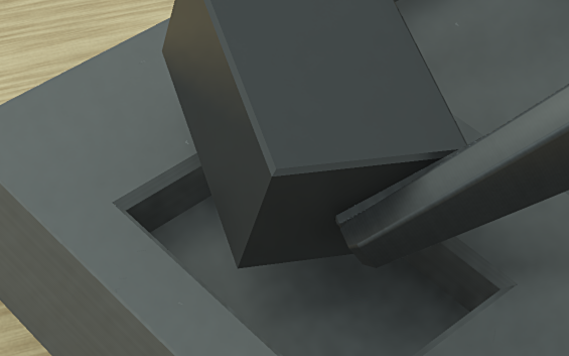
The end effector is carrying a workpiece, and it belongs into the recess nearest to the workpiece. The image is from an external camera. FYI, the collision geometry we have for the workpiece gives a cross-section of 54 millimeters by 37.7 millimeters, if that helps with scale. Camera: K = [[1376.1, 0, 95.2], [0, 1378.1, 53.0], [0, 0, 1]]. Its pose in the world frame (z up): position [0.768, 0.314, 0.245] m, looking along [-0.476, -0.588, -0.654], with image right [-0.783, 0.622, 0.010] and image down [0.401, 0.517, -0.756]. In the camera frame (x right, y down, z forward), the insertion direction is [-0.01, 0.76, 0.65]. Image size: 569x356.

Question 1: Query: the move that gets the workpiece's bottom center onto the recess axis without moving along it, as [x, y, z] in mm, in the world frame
[6.0, 14.3, 0.0]
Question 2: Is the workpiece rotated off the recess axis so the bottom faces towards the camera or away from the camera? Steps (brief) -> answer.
Bottom at [285, 146]
20 mm back along its center line: [310, 80]
If it were straight, that would be at [296, 71]
The difference has a component of 5.9 px towards the camera
At about 3.47 px/mm, that's 5.9 / 3.47 = 1.7 mm
Its top leans asin(1.7 / 20) = 5° that way, so its bottom points away from the camera
Final answer: away
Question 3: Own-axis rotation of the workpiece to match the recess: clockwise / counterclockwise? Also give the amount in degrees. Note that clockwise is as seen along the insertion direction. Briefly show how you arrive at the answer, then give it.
Across its bottom, its midline runs from [200, 155] to [368, 137]
Matched to the recess, that would run from [219, 185] to [348, 110]
So it's rolled about 25° clockwise
Final answer: counterclockwise, 25°
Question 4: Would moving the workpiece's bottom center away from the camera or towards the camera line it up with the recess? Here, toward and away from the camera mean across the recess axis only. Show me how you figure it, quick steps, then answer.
Bottom at [285, 146], recess at [309, 242]
Gap along the axis ≈ 11.6 mm
Pushed straight in, it lands at [280, 186]
Its miss has a component of 49.8 px away from the camera
Scale that way ≈ 3.64 px/mm
Offset = 49.8 / 3.64 = 13.7 mm
Final answer: towards
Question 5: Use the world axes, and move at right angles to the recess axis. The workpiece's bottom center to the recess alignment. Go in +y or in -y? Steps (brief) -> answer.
Move right ≈ 7.3 mm, along [-0.63, 0.78, 0.00]
Move away from the camera ≈ -13.7 mm, along [-0.78, -0.63, 0.00]
y: 7.3 × 0.78 + -13.7 × -0.63 = 14.3 mm
Final answer: +y
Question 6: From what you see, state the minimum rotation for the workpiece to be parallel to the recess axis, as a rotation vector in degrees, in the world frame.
[10, 1, 0]
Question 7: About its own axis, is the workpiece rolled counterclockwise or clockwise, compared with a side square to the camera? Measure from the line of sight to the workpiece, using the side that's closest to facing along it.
counterclockwise
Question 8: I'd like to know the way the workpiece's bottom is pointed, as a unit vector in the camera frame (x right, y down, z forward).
[-0.13, 0.67, 0.73]
